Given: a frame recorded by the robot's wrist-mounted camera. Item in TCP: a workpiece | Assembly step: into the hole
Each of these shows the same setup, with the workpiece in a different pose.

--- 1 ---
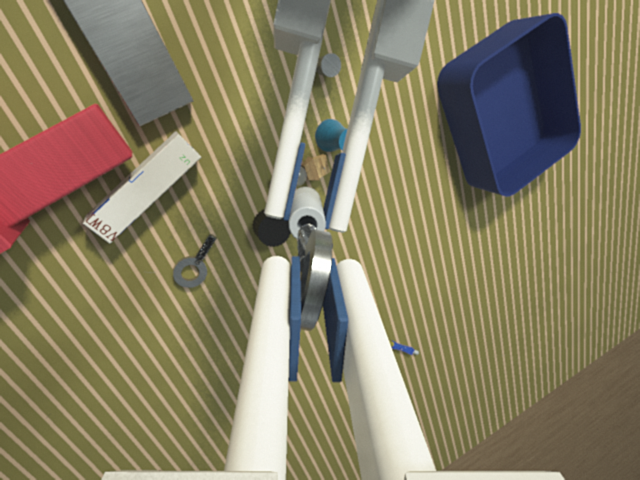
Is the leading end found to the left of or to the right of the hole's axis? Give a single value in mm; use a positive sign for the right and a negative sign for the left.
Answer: 0

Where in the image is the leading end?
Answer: (308, 233)

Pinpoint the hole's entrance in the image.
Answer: (307, 224)

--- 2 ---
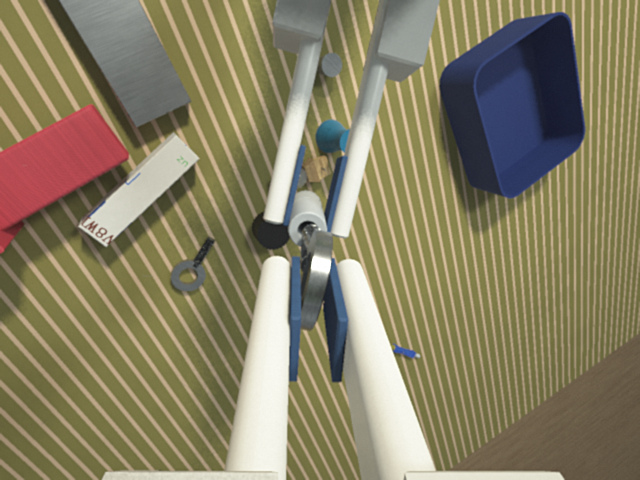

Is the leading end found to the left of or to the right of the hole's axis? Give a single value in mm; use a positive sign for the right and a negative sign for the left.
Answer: +2

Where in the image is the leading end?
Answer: (312, 233)

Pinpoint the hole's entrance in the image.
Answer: (307, 230)

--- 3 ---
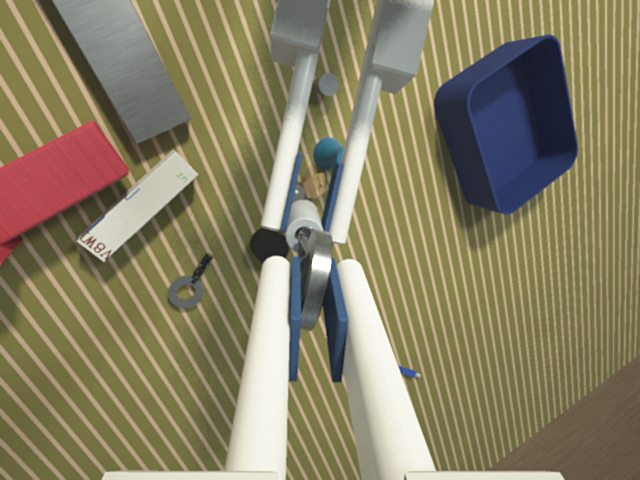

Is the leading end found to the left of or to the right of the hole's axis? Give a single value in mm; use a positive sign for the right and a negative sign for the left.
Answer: +1

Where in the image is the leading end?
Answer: (308, 236)

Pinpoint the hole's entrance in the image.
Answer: (304, 236)

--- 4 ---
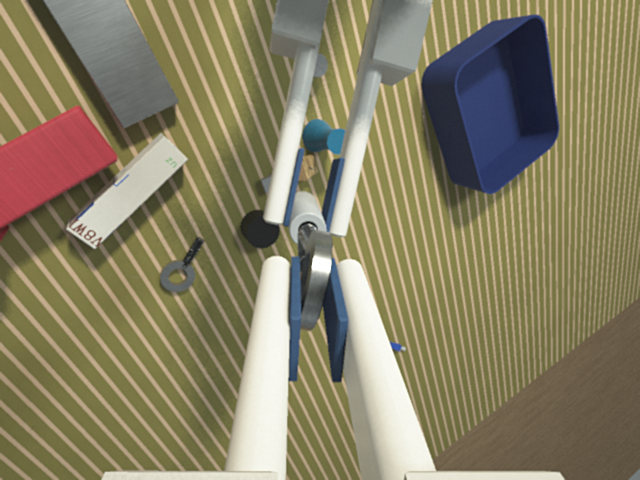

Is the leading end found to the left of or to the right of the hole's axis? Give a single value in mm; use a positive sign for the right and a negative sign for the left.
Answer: 0

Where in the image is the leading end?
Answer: (308, 233)

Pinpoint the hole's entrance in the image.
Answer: (308, 230)

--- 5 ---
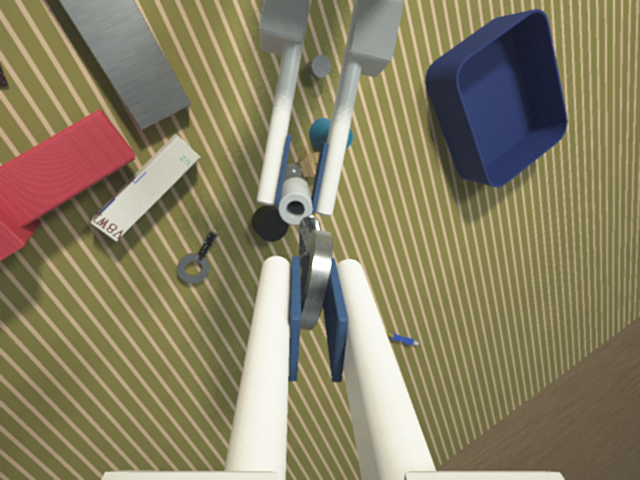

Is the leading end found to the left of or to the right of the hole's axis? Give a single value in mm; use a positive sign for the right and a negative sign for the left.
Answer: +5

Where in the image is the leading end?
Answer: (309, 224)

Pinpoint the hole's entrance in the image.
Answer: (295, 209)

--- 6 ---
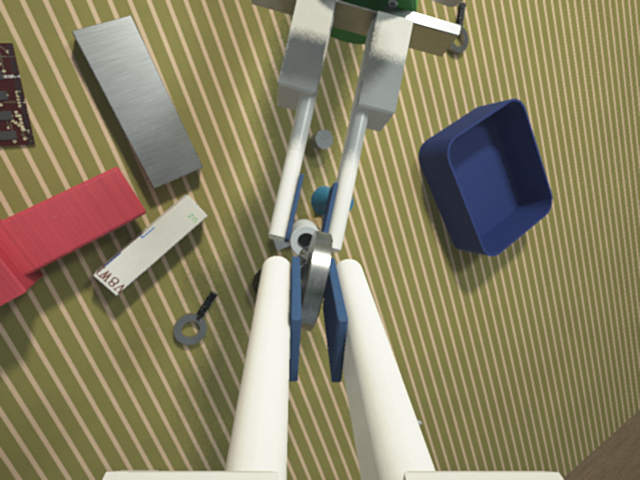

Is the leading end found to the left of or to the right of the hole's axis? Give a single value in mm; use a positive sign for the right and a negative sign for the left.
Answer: 0

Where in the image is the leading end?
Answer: (308, 255)

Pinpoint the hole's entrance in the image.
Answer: (306, 241)

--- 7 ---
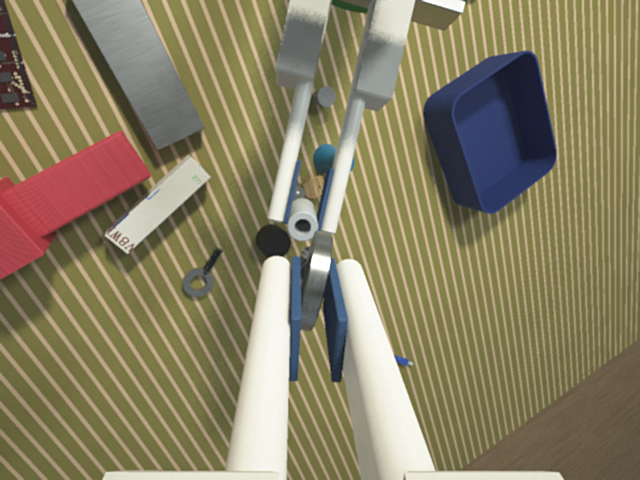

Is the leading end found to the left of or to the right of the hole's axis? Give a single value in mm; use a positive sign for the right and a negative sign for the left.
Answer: +2

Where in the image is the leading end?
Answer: (310, 255)

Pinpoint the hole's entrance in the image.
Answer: (302, 226)

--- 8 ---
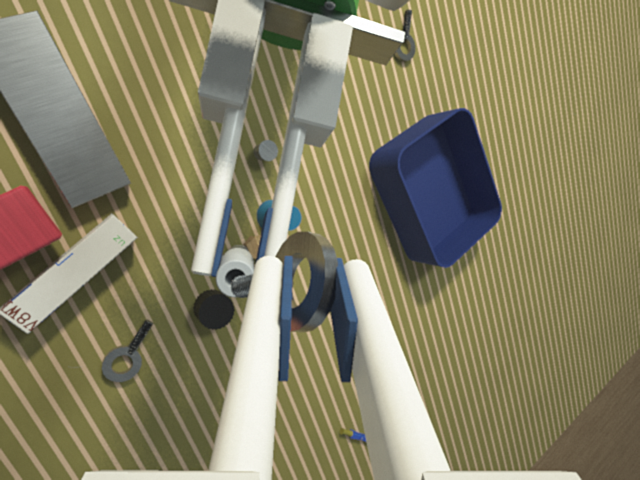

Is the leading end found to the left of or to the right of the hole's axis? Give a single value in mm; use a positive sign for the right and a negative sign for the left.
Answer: +2

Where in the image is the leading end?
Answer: (240, 286)

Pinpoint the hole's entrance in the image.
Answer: (235, 279)
